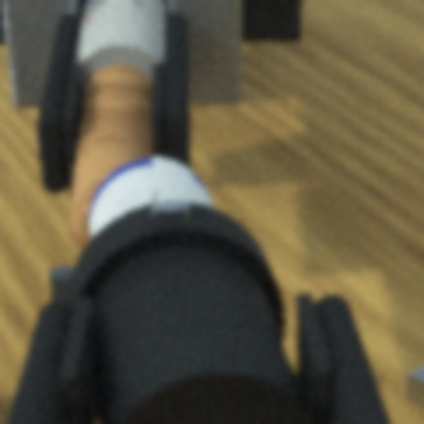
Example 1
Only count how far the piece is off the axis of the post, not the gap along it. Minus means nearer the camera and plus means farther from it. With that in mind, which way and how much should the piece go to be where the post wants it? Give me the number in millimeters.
+3.7 mm
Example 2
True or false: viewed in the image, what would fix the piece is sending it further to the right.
False
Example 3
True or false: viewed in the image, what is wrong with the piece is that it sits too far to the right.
True
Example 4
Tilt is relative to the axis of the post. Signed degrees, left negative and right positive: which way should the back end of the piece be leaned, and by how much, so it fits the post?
-6°
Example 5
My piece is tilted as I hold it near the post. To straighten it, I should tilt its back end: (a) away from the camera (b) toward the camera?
a
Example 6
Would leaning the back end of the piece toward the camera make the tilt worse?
Yes
